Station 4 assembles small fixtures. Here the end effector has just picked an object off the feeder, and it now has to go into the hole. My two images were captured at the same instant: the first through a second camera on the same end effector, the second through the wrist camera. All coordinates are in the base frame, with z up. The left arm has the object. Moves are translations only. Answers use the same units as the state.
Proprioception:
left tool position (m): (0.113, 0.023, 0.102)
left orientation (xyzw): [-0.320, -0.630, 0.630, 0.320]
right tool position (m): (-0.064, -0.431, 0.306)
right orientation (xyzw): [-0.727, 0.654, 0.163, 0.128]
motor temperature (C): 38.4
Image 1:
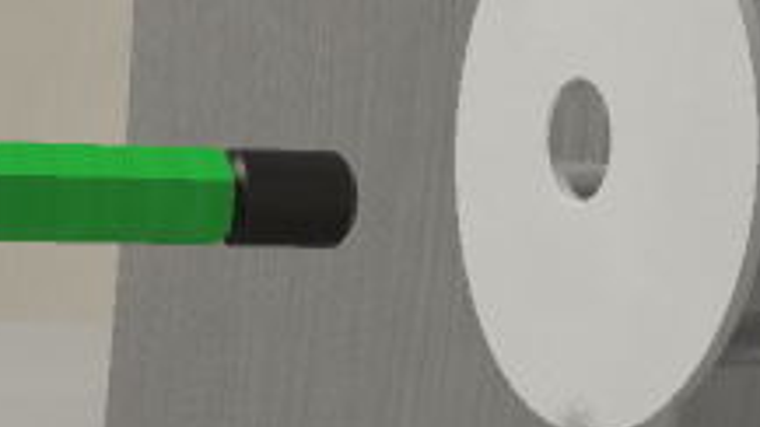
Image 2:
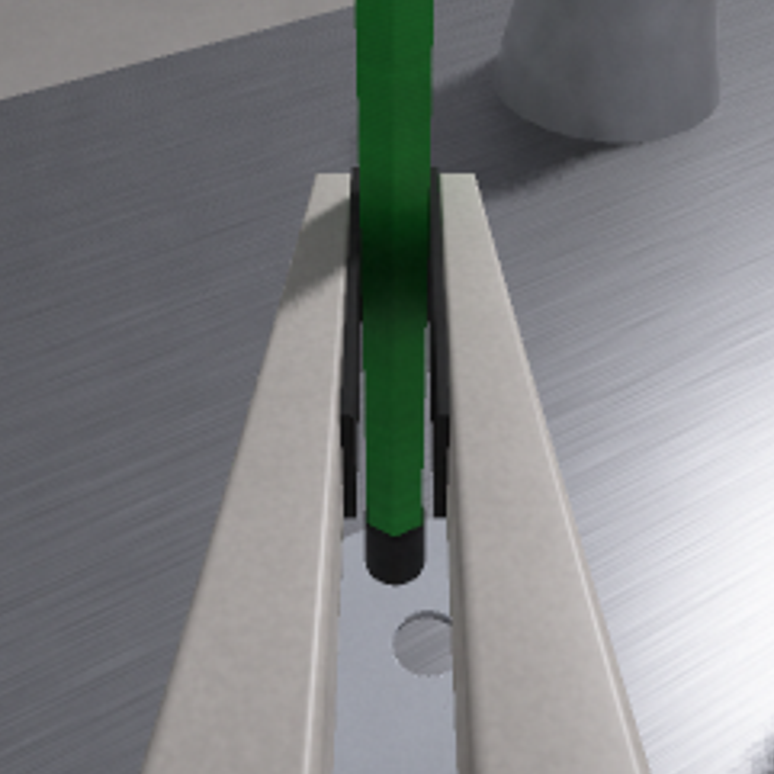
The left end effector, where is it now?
(0.113, 0.023, 0.102)

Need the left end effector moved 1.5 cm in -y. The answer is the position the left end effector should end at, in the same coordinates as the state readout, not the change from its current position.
(0.113, 0.008, 0.102)

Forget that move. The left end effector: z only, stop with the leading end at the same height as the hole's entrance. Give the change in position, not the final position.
(0.000, 0.000, -0.022)
